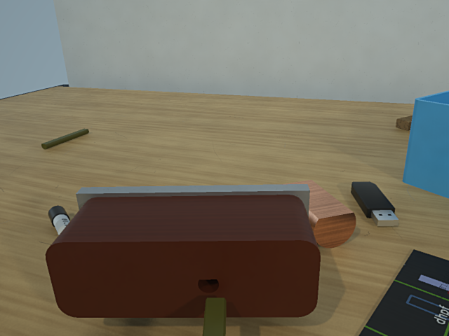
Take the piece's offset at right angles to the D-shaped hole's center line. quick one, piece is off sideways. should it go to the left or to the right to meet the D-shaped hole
to the left

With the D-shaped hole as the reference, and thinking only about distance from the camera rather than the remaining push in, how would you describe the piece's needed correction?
Closer to the camera

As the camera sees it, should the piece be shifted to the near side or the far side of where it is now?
the near side

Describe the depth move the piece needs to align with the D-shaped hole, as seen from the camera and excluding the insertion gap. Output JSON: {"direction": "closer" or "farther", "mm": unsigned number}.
{"direction": "closer", "mm": 3.8}
